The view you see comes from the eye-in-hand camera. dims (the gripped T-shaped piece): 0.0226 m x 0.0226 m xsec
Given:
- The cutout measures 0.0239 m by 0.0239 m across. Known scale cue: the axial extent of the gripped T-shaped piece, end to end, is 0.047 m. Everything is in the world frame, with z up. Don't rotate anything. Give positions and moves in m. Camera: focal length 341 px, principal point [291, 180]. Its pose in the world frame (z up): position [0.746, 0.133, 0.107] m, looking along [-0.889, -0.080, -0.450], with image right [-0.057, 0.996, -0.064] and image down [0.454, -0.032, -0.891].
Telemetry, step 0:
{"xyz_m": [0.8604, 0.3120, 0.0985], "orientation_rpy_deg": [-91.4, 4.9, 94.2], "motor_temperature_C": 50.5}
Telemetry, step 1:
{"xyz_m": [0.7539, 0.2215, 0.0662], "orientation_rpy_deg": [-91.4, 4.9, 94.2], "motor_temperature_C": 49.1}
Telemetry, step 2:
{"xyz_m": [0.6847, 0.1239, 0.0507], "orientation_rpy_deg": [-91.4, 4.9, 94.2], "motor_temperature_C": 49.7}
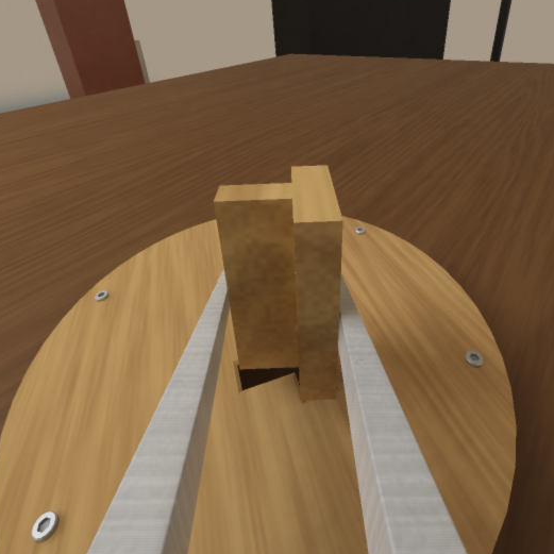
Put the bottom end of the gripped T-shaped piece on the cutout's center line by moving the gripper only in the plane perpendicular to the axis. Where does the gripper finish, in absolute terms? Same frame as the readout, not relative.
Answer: [0.6797, 0.1217, 0.0507]
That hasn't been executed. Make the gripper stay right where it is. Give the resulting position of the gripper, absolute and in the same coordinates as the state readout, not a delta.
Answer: [0.6847, 0.1239, 0.0507]
